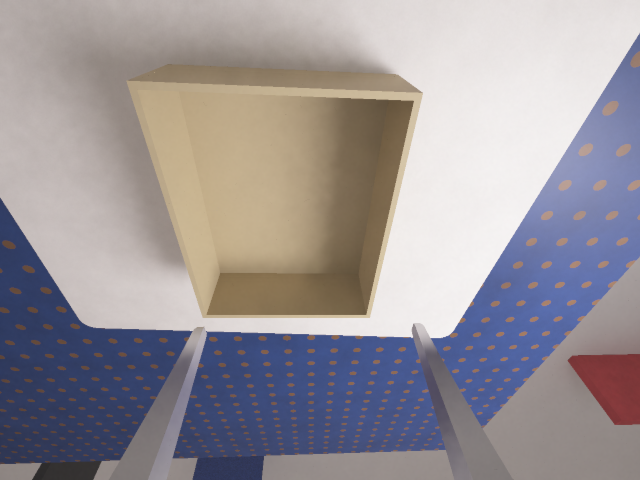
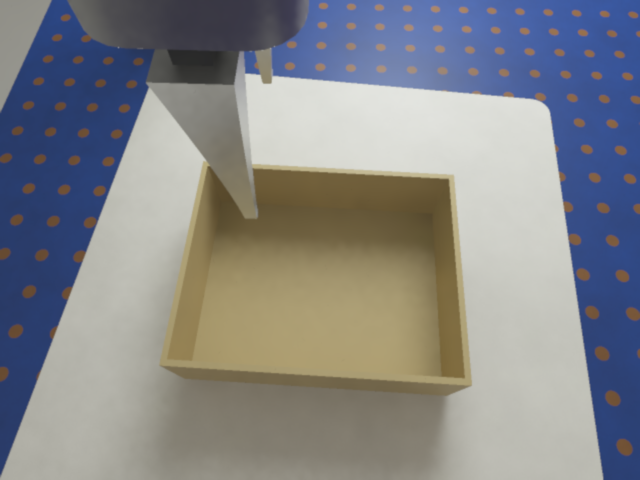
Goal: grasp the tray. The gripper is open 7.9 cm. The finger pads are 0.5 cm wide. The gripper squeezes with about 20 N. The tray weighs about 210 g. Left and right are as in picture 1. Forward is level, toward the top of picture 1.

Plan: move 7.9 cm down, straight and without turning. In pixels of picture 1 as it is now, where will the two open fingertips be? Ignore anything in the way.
[242, 214] and [375, 214]

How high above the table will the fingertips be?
7.9 cm

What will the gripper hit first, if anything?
Nothing

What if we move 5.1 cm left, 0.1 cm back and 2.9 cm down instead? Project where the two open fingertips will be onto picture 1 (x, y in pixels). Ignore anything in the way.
[108, 280] and [284, 277]

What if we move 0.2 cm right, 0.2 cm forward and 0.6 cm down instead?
[212, 313] and [412, 309]

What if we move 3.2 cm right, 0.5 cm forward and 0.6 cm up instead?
[289, 332] and [507, 328]
